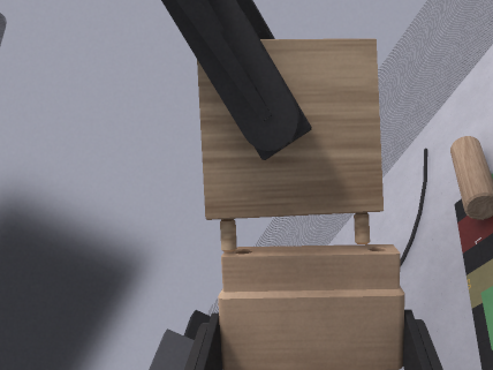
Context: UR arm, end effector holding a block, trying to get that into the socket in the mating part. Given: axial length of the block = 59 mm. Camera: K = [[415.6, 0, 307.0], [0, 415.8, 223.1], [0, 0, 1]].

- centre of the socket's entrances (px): (310, 250)
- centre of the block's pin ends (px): (297, 247)
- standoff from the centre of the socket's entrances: 0.9 mm
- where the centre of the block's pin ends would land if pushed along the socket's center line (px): (297, 250)
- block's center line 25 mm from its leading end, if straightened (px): (294, 160)
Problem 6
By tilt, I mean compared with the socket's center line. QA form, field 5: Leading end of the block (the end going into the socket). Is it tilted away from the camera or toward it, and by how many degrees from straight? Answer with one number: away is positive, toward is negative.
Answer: -9.5°
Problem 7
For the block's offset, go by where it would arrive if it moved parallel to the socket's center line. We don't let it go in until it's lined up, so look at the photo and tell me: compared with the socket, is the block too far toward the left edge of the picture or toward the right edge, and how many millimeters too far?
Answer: Toward the left edge, 3.9 mm
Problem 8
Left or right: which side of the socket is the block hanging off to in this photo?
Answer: left
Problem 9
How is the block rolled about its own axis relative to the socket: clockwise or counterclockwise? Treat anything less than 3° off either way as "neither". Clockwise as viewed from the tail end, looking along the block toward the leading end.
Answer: counterclockwise
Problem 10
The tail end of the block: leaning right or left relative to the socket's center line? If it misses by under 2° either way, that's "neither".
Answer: neither
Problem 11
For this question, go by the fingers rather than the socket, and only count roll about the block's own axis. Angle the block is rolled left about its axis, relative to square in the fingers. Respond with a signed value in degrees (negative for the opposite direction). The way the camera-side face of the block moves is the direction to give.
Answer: -20.6
